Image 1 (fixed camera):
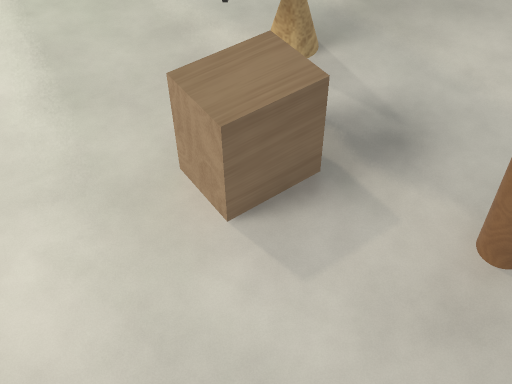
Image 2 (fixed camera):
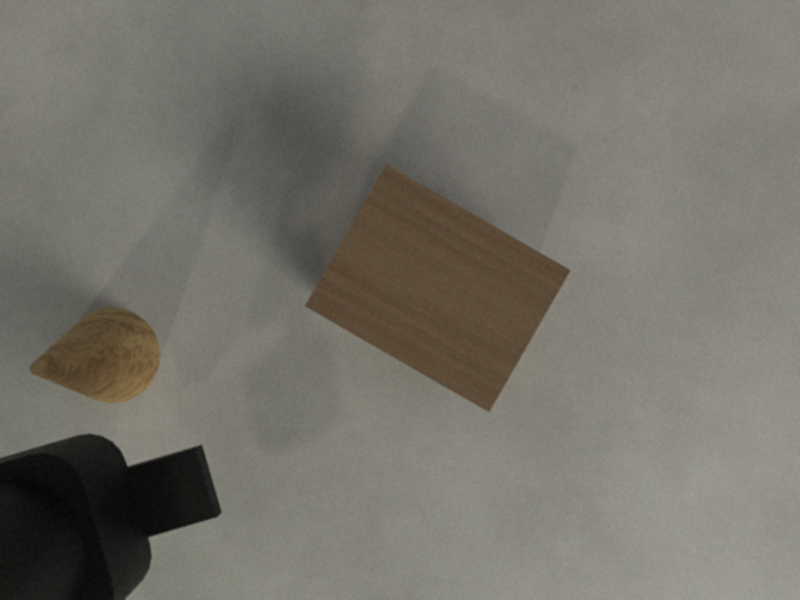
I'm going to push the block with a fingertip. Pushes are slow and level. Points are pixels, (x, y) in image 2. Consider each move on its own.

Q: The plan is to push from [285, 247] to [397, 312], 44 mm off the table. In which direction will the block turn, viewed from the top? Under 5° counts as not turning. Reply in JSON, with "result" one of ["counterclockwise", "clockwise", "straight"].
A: {"result": "counterclockwise"}

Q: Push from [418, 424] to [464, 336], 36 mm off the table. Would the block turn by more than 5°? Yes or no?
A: Yes
